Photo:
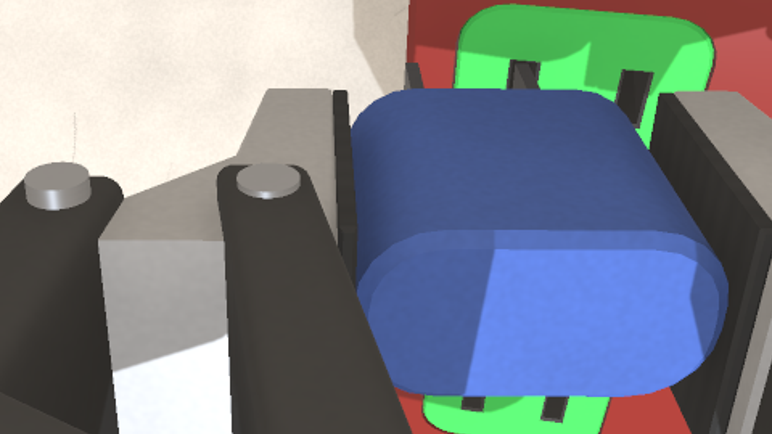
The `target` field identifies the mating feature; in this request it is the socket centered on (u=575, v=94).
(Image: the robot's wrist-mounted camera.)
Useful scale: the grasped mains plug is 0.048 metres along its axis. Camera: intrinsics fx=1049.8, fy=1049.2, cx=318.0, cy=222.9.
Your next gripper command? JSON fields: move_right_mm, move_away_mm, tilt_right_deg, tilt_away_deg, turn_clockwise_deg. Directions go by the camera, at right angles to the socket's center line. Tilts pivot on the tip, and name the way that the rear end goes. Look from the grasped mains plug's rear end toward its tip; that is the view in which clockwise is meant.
{"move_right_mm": 12.9, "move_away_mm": 2.0, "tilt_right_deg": -11, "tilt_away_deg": 15, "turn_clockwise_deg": 0}
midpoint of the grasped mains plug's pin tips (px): [464, 87]
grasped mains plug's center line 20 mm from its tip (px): [489, 163]
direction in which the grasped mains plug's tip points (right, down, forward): [0.00, -0.49, 0.87]
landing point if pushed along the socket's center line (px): [465, 77]
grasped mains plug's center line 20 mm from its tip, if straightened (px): [450, 204]
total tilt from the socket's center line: 18°
